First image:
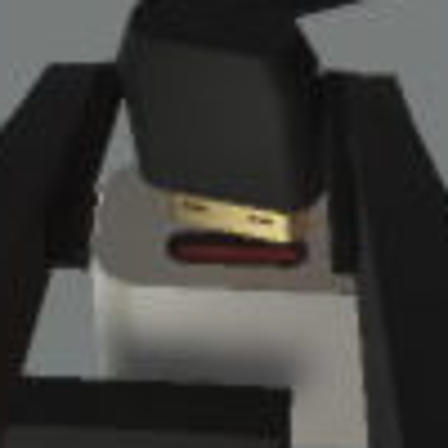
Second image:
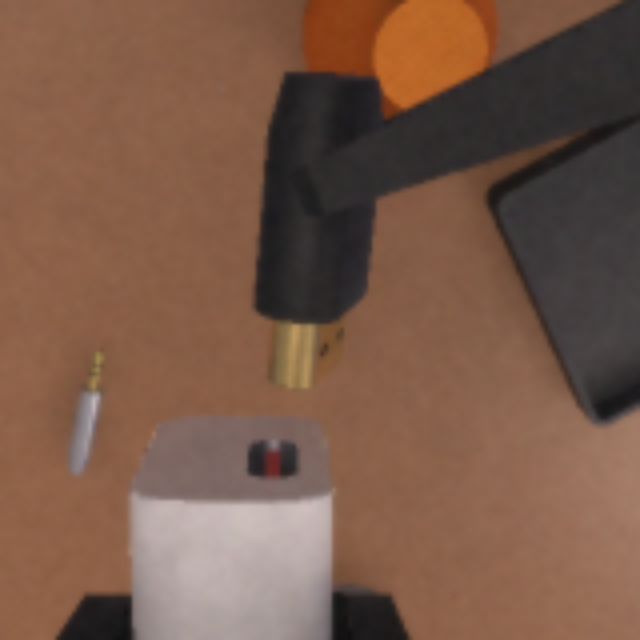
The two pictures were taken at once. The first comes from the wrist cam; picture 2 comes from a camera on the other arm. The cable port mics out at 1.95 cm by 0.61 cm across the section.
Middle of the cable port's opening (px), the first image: (237, 248)
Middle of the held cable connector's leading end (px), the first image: (237, 214)
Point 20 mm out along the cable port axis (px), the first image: (239, 141)
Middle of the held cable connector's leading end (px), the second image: (305, 369)
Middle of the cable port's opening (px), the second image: (272, 457)
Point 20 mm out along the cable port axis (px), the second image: (272, 294)
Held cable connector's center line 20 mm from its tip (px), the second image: (321, 203)
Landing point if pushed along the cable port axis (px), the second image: (305, 458)
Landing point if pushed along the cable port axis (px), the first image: (236, 271)

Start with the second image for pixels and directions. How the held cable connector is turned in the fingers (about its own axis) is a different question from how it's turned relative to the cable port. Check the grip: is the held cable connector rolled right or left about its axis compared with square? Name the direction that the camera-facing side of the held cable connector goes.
Left

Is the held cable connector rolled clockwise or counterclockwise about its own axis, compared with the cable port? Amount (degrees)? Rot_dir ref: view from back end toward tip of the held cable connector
Clockwise, 15 degrees

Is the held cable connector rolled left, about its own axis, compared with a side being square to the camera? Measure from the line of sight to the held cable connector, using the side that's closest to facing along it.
Yes

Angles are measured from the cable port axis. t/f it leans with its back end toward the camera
true

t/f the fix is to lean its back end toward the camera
false

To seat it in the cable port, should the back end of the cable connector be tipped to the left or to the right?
left

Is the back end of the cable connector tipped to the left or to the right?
right
